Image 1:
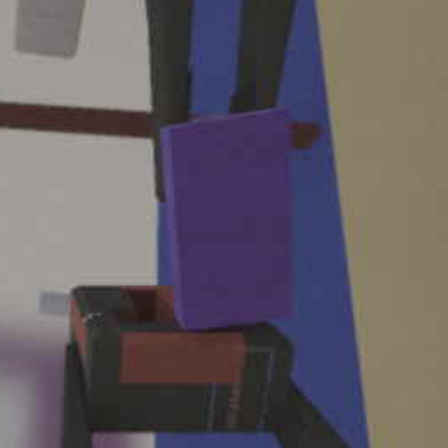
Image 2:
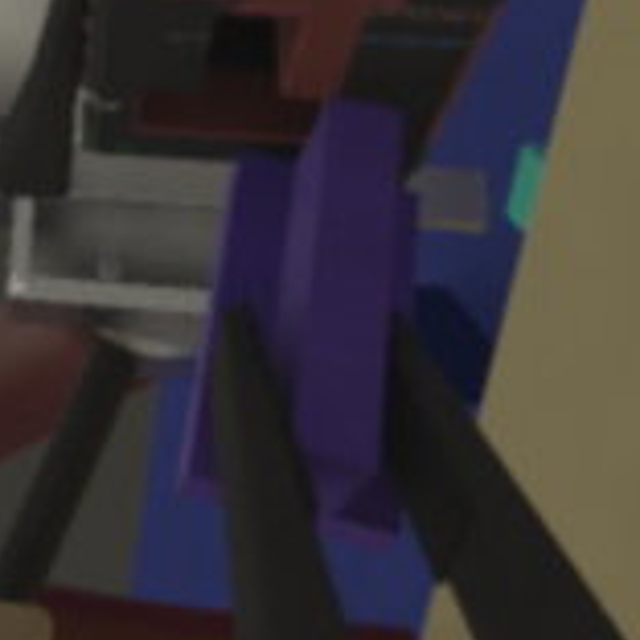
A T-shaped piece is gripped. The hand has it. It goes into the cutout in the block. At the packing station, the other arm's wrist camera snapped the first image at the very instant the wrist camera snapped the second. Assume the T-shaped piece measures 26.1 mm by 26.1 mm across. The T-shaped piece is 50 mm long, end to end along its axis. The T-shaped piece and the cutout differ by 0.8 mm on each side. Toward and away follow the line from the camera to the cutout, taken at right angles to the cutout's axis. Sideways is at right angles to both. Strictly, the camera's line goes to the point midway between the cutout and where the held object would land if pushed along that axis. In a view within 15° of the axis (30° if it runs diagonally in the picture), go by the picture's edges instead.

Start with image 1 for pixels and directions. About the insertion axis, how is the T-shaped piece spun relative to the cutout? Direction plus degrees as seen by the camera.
CW 4°
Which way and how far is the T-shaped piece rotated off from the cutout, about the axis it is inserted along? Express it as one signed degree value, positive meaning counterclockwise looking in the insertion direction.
-4°
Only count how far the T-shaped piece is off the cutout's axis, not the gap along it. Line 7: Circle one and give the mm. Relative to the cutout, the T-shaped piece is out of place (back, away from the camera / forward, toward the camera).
Forward, toward the camera, 5 mm
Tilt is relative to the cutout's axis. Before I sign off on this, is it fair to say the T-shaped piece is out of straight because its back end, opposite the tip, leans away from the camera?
No
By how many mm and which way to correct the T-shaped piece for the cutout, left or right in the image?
18 mm left
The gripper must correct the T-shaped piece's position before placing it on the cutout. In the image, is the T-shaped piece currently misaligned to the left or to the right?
To the right
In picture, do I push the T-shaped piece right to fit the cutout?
No
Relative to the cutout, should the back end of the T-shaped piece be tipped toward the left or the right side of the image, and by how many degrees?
Toward the right side, 9 degrees
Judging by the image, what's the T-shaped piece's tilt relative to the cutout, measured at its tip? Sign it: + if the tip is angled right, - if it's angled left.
9°
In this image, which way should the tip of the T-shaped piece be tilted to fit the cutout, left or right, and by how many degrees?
Left, 9 degrees
